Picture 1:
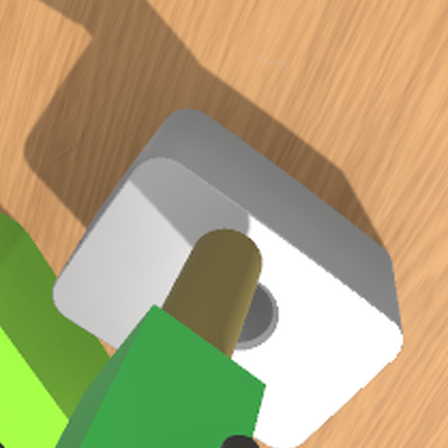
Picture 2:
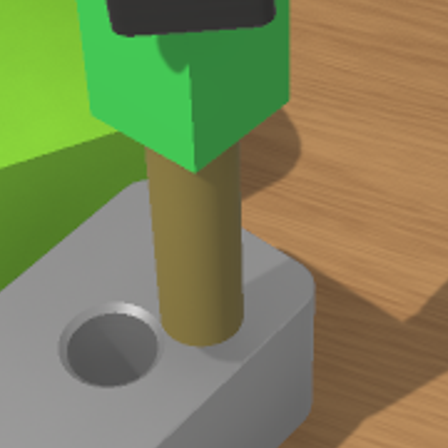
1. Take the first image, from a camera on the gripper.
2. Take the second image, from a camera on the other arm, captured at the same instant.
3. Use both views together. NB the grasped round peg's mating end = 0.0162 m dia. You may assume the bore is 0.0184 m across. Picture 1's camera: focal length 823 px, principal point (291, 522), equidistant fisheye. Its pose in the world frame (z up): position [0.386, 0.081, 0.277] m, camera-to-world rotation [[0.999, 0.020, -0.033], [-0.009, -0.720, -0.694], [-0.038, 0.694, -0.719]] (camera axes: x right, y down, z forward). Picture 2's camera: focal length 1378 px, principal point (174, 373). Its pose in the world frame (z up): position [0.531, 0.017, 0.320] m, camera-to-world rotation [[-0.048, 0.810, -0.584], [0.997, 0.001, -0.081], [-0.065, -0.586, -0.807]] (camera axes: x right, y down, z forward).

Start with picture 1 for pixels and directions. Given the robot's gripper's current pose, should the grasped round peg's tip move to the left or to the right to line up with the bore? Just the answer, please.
right
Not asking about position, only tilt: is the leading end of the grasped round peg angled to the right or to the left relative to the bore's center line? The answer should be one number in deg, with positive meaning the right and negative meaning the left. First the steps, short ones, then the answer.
Leading end at (228, 257)
50 mm back along its center line: (175, 379)
If it were straight, that would be at (199, 381)
The difference has a component of 23.9 px to the left
At about 5.7 px/mm, that's 23.9 / 5.7 = 4.2 mm
Its rear end leans asin(4.2 / 50) = 5° that way, so its leading end points to the right
Answer: 5
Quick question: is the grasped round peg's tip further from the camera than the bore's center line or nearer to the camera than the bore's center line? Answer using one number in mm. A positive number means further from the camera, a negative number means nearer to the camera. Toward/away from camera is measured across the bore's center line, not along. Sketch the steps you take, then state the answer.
Picture 1: leading end at (228, 257), bore at (235, 313)
Picture 2: leading end at (202, 322), bore at (111, 344)
Let g be the gap along the axis, d the offset away from picture 1's camera, and s the offset to the right in picture 1
s ≈ -4.3 mm
In picture 1 it looks -12.2 mm out along the axis: 0.5 g + 0.87 d + 0.02 s = -12.2
In picture 2 it looks 18.1 mm across the axis (right is positive): -0.9 d - 0.43 s = 18.1
Solving: g = 7.2 mm, d = -18.1 mm
Answer: -18.1
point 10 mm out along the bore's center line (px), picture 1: (231, 334)
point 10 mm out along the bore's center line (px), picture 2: (106, 313)
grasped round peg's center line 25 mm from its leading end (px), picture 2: (197, 228)
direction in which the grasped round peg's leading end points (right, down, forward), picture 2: [0.05, 0.65, 0.76]
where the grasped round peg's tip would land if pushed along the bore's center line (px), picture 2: (204, 344)
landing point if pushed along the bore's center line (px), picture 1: (231, 245)
